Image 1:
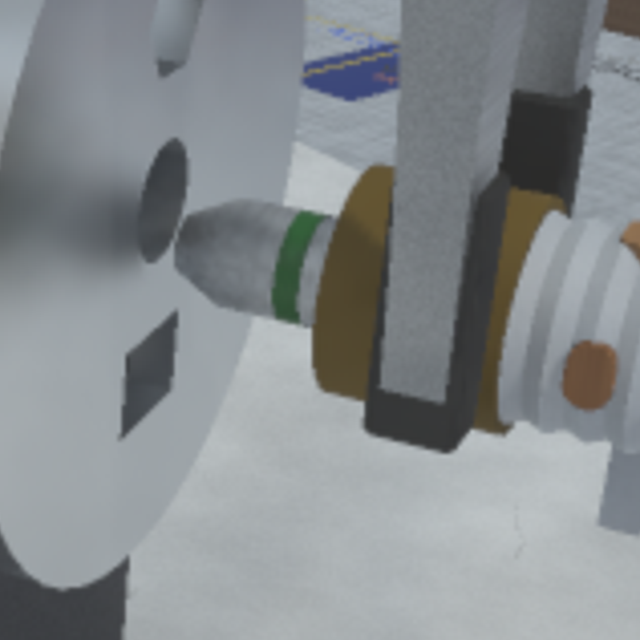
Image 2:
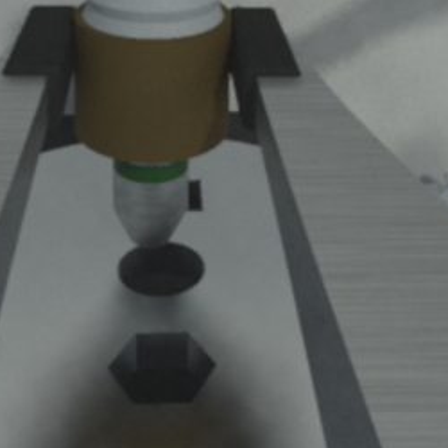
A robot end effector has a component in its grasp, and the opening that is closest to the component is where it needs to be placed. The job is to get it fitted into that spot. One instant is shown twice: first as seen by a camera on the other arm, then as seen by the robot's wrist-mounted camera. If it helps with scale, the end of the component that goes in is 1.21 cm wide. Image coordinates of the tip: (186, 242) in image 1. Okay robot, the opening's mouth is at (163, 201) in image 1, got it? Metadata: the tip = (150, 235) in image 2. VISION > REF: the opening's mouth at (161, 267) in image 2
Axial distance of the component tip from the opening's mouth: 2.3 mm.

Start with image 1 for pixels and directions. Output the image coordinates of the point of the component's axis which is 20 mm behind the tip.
(363, 281)
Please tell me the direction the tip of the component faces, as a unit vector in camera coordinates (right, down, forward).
[-0.86, -0.22, 0.46]
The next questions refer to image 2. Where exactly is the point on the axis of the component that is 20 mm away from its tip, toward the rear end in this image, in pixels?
(151, 118)
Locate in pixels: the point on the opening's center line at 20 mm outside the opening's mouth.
(159, 146)
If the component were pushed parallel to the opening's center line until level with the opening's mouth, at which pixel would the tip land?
(150, 248)
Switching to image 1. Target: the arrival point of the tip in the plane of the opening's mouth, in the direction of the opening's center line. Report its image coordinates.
(166, 238)
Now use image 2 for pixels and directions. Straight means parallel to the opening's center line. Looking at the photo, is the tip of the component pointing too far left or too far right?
It's pointing too far left.
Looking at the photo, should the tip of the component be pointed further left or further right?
It should be pointed further right.
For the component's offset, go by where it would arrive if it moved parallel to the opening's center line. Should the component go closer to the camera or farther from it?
Closer
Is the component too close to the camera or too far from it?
Too far
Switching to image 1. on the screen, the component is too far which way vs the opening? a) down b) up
a
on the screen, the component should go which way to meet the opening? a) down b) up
b
